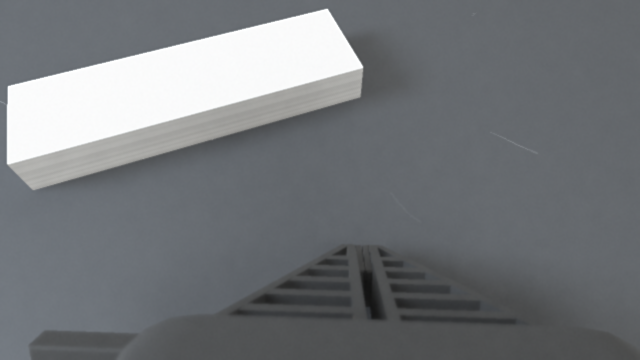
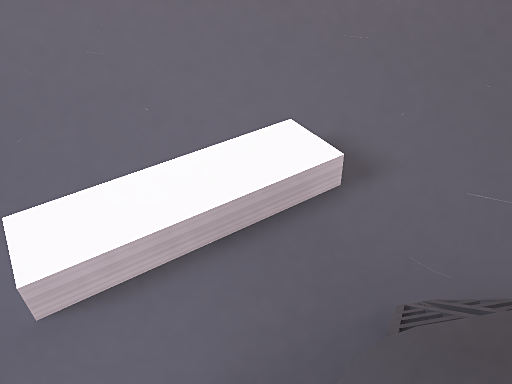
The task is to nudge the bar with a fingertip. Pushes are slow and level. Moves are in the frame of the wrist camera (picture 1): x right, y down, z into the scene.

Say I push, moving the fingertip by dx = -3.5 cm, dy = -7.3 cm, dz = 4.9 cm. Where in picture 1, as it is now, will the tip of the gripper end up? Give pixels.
(270, 74)

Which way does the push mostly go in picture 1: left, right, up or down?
up

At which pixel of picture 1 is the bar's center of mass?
(192, 92)

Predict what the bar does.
It slides, and turns counterclockwise by about 20° (seen from above).
